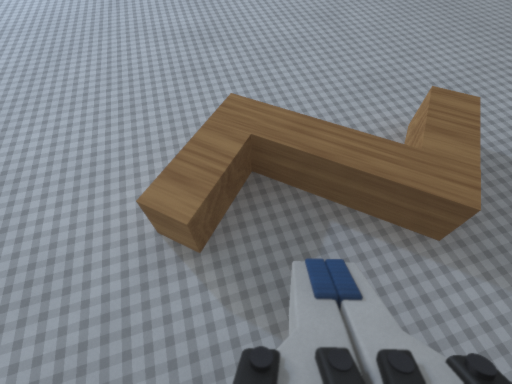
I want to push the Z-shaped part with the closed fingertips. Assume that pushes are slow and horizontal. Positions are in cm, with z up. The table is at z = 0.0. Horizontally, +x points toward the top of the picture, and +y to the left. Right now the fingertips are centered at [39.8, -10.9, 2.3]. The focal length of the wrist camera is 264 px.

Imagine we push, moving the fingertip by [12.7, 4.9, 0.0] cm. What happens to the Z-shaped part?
It slides, and turns clockwise by about 40° (seen from above).

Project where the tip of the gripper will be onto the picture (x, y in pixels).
[213, 79]
